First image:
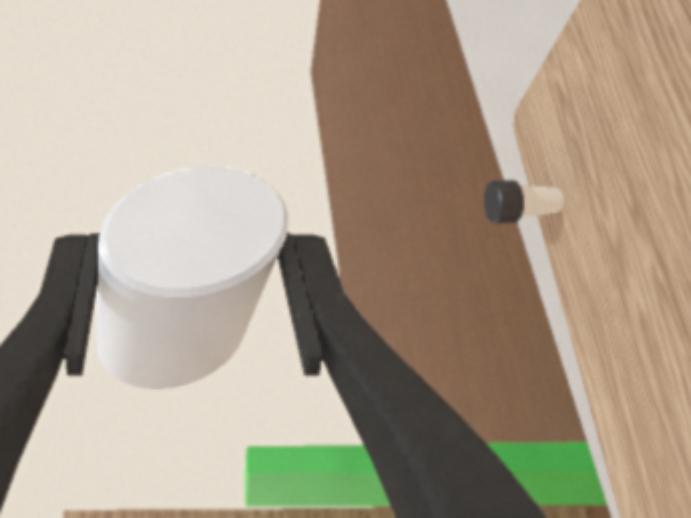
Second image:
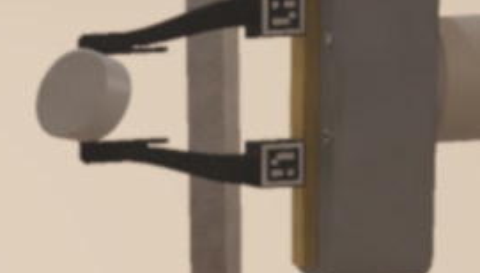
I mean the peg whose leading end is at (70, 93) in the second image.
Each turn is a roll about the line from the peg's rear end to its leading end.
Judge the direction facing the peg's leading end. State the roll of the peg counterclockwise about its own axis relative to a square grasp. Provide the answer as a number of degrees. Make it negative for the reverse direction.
-27
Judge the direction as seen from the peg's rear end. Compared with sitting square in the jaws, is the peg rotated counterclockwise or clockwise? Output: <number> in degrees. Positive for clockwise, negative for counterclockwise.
-27
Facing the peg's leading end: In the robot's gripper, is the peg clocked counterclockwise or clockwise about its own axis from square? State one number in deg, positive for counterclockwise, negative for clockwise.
-27
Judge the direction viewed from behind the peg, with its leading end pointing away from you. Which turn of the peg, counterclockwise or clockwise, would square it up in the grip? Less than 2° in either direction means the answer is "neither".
Clockwise
